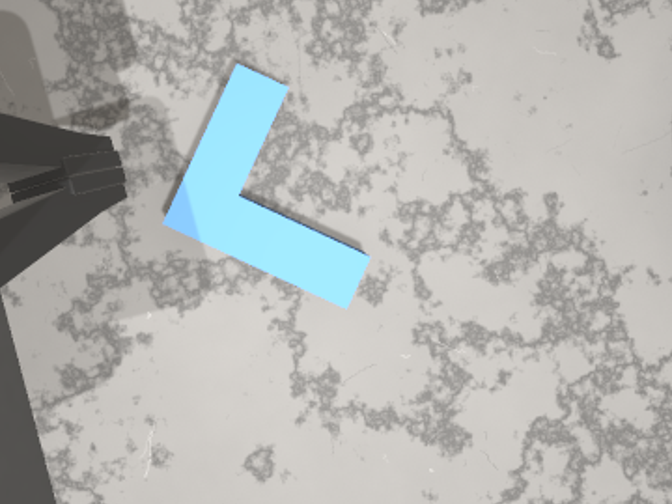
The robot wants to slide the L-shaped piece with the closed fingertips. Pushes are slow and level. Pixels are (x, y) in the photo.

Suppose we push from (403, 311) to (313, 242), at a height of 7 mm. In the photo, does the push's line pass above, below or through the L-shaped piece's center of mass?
Through it

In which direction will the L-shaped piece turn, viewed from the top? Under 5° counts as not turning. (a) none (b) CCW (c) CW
a
